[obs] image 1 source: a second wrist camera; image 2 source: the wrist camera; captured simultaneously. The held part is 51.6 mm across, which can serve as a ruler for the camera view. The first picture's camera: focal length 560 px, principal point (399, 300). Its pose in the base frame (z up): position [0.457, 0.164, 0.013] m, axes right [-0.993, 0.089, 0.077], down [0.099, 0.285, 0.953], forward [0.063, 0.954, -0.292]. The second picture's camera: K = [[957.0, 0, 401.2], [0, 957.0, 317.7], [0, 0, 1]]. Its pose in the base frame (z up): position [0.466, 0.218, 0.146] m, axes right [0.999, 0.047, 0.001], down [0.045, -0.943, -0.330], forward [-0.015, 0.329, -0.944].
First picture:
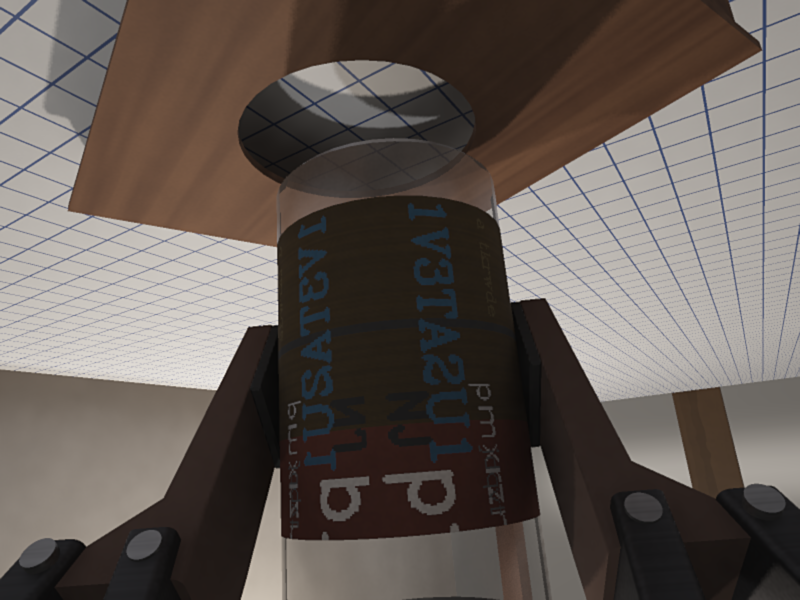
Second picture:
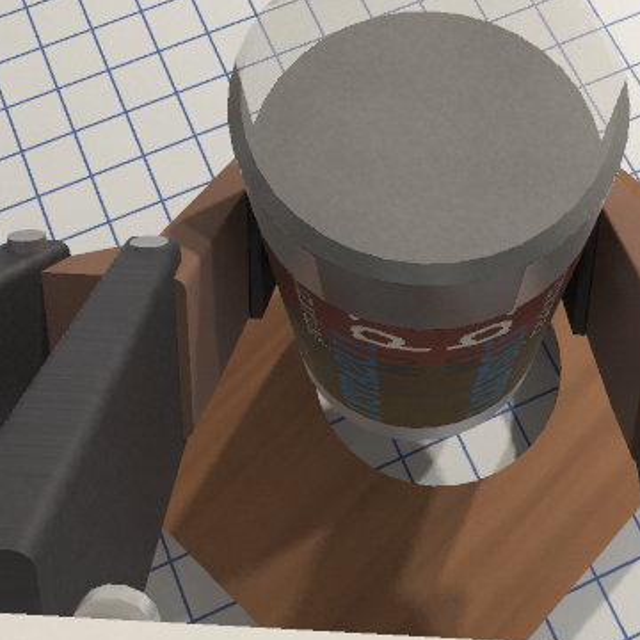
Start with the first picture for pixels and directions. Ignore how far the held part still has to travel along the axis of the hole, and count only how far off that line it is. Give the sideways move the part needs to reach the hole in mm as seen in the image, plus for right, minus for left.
-5.5 mm
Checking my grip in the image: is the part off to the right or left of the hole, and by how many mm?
Right, 5.5 mm
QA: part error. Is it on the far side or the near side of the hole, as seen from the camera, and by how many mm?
Far side, 3.8 mm
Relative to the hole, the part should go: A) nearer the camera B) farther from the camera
A
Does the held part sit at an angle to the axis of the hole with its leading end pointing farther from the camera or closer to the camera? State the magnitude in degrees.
0 deg
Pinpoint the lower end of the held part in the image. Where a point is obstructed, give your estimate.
(385, 194)
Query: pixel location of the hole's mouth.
(359, 142)
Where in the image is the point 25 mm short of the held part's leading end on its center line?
(393, 292)
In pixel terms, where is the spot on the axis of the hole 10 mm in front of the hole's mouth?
(361, 179)
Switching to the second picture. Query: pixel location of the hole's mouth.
(437, 362)
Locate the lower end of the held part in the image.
(417, 325)
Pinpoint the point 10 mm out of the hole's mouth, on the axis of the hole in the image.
(439, 349)
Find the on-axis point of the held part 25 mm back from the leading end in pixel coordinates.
(419, 284)
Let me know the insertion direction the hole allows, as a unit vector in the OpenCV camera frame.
[0.00, 0.33, 0.94]
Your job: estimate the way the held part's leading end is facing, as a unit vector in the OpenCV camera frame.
[0.00, 0.33, 0.94]
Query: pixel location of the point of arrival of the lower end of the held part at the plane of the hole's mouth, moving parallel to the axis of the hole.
(416, 343)
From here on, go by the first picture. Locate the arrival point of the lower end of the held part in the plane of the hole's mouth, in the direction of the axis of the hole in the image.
(382, 150)
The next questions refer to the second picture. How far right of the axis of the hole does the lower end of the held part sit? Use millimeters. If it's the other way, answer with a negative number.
-5.3
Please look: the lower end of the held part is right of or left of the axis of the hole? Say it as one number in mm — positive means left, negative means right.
5.3
